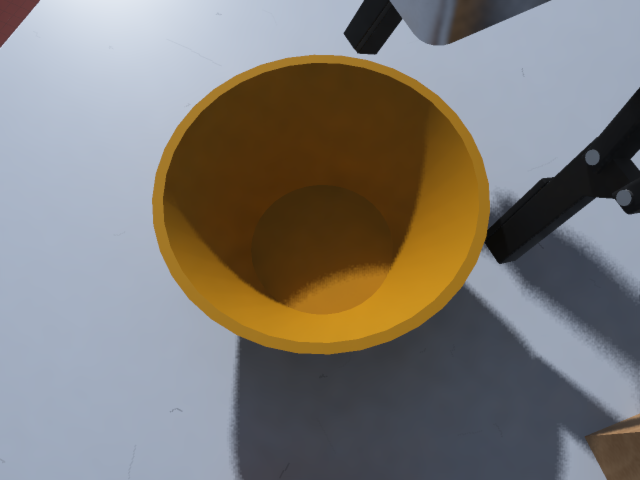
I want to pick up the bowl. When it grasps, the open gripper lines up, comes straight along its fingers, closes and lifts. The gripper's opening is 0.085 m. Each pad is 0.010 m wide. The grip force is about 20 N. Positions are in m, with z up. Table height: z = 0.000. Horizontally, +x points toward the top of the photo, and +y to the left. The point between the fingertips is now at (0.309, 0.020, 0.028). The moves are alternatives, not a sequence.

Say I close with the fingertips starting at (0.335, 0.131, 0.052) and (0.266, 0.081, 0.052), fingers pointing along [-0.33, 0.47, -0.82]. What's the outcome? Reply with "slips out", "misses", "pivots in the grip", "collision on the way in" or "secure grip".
misses

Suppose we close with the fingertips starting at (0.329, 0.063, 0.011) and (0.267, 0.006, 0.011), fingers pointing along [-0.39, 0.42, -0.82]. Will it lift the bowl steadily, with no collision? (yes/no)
no
